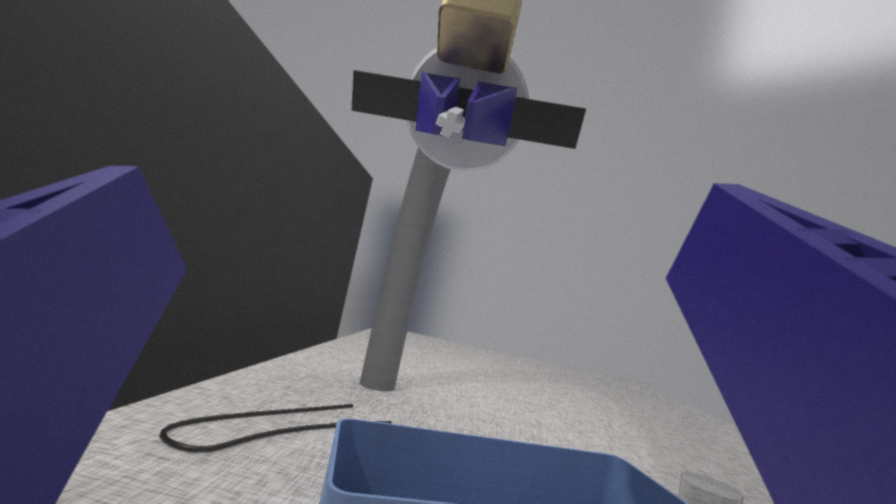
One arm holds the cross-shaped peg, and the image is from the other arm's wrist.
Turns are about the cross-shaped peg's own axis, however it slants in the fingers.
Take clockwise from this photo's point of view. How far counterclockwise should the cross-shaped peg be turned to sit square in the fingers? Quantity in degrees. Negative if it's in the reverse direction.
12

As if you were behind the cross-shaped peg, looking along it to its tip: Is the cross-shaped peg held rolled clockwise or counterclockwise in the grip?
Counterclockwise

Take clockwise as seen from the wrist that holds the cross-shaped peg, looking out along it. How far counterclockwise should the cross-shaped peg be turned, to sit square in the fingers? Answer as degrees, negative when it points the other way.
-12

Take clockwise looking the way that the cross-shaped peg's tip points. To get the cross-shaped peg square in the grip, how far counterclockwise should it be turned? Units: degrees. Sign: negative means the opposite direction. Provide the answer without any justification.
-12
